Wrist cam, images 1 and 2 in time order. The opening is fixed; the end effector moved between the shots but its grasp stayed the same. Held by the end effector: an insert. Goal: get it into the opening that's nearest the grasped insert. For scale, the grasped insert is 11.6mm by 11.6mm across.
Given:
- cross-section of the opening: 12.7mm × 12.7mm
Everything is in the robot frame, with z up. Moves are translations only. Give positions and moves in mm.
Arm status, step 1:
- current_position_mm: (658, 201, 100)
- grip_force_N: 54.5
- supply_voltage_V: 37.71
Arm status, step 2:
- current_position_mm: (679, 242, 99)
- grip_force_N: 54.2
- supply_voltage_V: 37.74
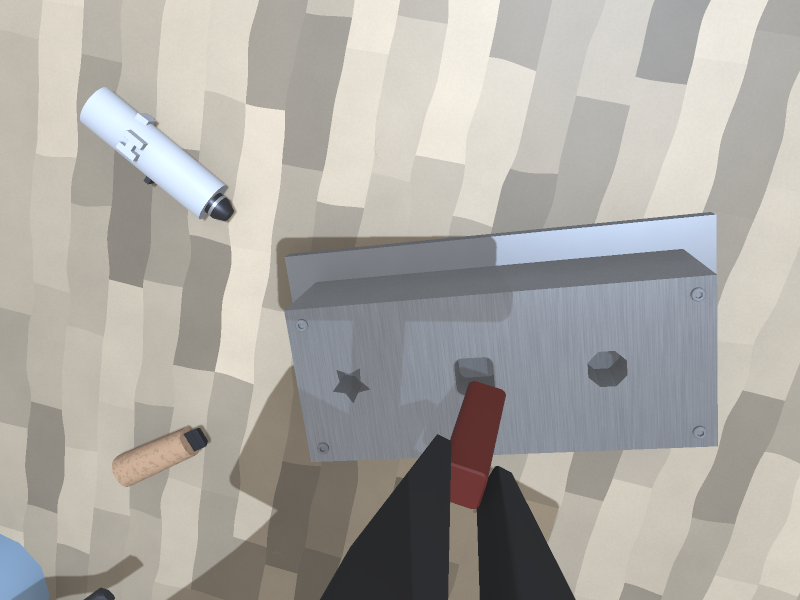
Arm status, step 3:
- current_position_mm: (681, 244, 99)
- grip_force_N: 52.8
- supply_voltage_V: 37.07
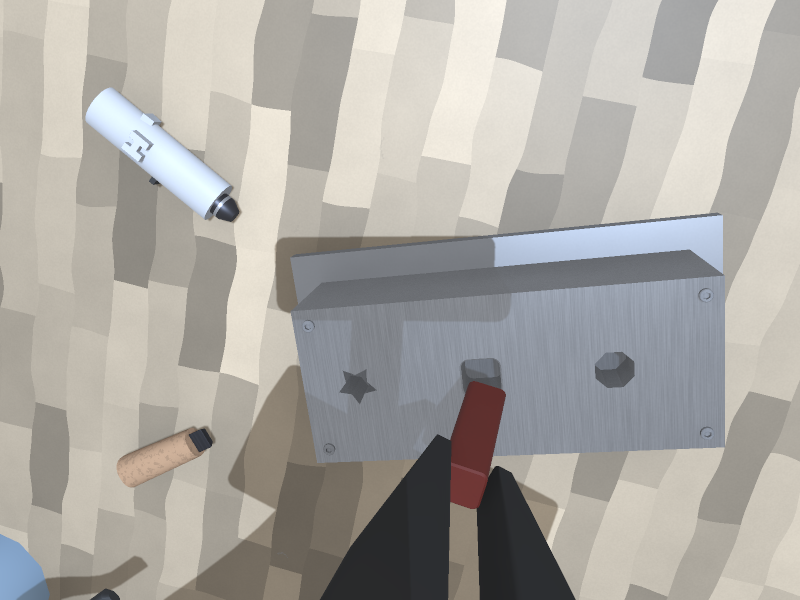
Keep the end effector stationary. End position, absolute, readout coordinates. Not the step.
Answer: (681, 244, 99)
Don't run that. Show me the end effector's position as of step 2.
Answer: (679, 242, 99)
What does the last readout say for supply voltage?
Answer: 37.07 V
